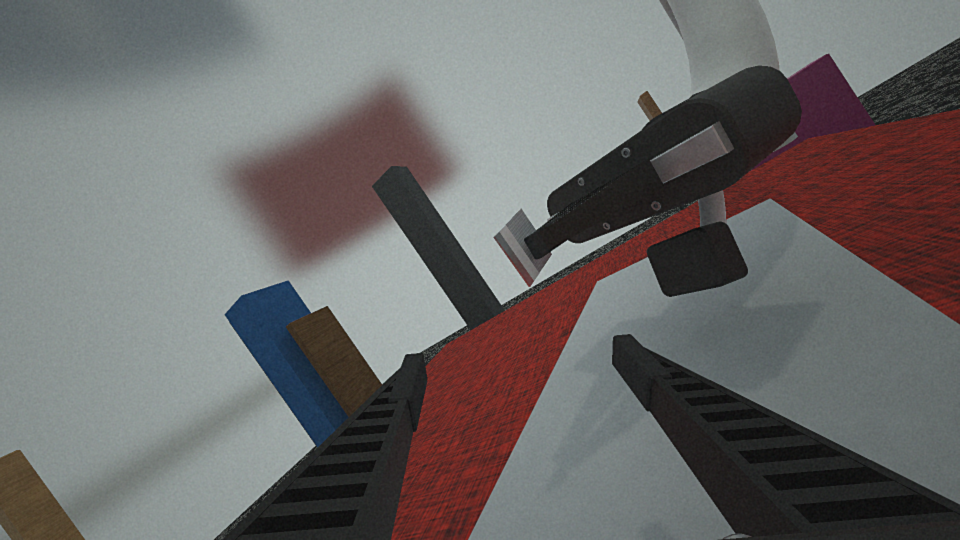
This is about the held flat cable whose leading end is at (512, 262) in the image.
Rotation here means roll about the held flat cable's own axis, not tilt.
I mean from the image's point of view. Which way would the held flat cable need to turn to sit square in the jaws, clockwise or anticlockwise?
Anticlockwise
